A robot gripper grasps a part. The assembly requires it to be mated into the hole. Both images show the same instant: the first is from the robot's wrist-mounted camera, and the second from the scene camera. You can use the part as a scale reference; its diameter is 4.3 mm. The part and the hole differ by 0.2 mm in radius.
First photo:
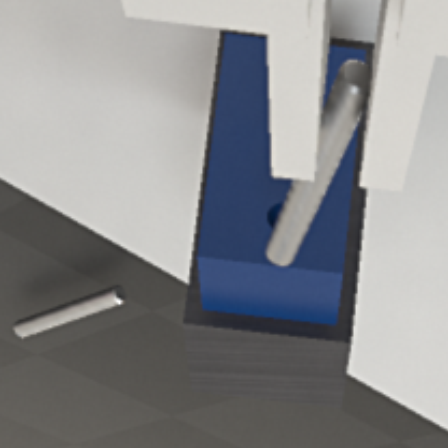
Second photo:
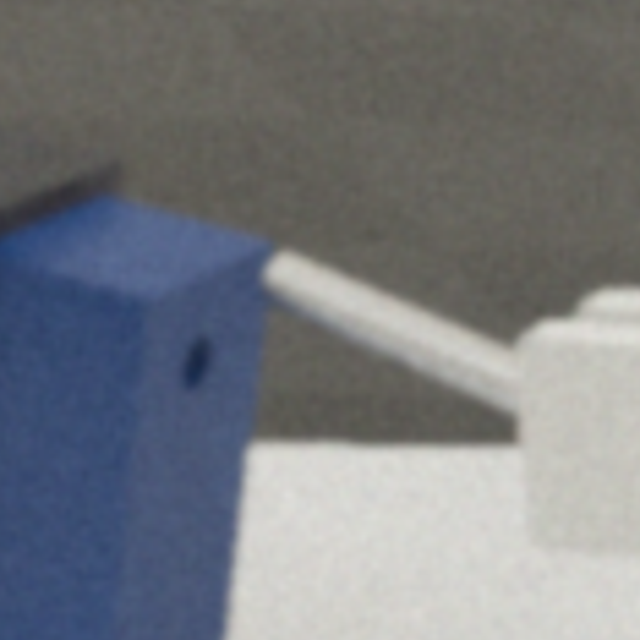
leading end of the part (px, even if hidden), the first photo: (279, 253)
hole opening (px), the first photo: (282, 217)
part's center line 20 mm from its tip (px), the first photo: (315, 172)
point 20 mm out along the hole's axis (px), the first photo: (285, 137)
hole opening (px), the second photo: (197, 363)
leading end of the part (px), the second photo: (276, 277)
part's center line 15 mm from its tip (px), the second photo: (415, 338)
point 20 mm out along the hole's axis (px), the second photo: (409, 424)
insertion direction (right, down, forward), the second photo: [-0.87, -0.19, 0.46]
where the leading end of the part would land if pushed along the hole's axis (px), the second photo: (207, 257)
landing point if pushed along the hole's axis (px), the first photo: (279, 275)
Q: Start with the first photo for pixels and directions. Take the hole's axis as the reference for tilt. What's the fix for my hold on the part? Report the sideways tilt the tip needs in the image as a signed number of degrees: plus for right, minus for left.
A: 12°
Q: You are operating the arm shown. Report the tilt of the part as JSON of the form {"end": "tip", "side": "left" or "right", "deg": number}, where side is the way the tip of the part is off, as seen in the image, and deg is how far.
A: {"end": "tip", "side": "left", "deg": 12}
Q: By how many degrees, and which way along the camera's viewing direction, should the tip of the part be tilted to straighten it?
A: 2° away from the camera
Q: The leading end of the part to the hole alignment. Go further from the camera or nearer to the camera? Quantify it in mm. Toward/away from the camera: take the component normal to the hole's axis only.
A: 9 mm further
